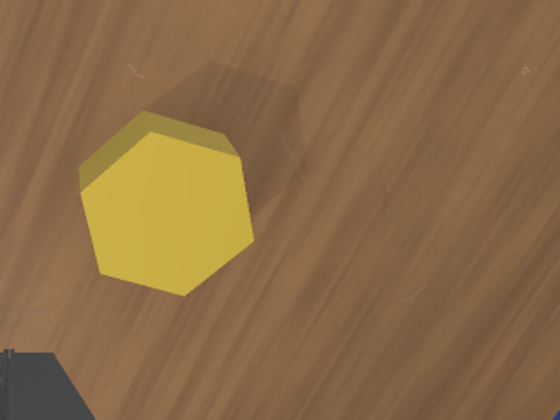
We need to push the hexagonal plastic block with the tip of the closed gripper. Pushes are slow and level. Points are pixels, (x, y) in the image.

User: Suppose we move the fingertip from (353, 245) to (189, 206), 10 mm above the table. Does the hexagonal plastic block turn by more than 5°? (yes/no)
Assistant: no
